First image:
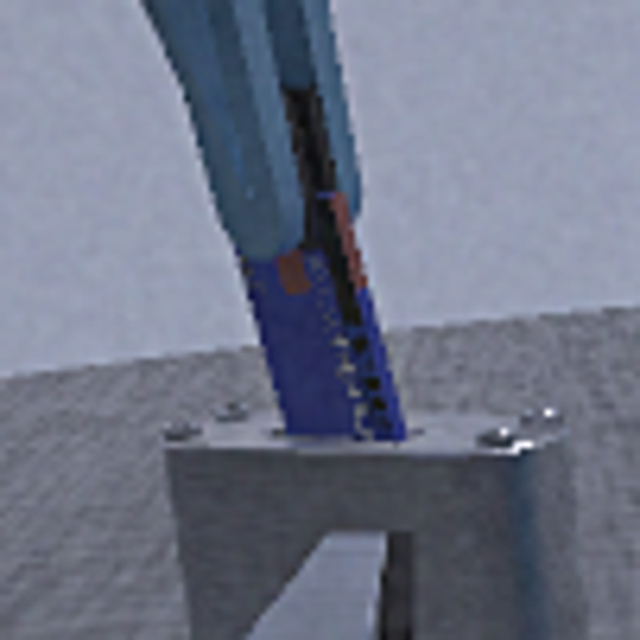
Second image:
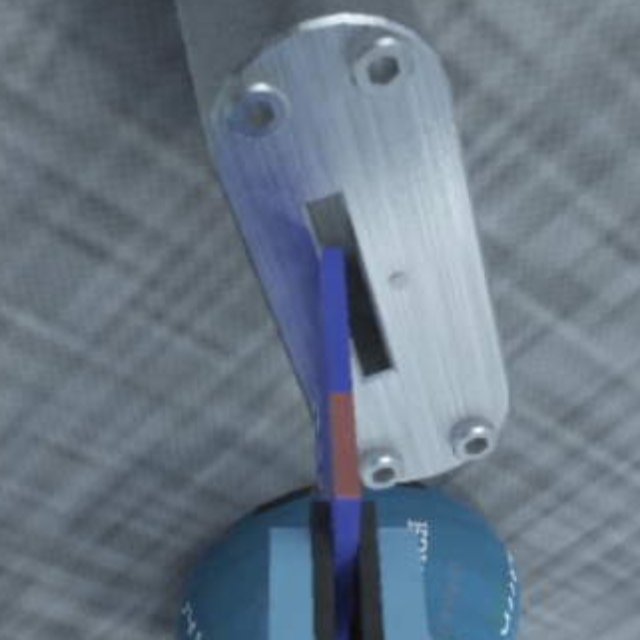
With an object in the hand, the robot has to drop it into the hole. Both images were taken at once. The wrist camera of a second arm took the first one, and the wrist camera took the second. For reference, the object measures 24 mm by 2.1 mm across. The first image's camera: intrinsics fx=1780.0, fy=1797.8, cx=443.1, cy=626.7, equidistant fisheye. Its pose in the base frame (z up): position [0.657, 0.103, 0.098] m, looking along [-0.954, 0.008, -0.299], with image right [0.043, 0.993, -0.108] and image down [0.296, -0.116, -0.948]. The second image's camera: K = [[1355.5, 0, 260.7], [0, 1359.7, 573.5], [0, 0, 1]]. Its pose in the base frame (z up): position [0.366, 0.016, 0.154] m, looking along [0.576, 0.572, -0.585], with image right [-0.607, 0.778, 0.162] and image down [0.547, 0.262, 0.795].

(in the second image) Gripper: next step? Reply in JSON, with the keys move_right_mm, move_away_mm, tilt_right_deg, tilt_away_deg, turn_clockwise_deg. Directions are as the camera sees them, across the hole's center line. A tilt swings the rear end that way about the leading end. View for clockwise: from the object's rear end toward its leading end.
{"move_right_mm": 3.7, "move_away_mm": -4.4, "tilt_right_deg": 8, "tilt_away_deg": 4, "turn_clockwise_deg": -16}
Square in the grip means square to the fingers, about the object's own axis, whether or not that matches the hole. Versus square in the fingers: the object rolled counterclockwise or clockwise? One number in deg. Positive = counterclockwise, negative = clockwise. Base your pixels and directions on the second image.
0
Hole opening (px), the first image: x=337, y=434
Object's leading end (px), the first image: x=345, y=436
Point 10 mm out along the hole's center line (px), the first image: x=328, y=360
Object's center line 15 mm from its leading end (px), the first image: x=315, y=326
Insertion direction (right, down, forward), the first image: [0.11, 0.95, 0.30]
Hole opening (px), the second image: x=352, y=295
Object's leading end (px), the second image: x=327, y=341
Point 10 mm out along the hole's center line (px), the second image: x=373, y=366
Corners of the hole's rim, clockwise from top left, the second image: x=306, y=207, x=339, y=196, x=392, y=372, x=364, y=381
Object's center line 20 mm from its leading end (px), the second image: x=336, y=485
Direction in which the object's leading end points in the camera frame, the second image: [-0.01, -0.79, 0.62]
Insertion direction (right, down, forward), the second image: [-0.16, -0.79, 0.58]
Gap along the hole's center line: 0.7 mm
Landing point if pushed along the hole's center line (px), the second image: x=326, y=336
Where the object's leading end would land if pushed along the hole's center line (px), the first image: x=346, y=441
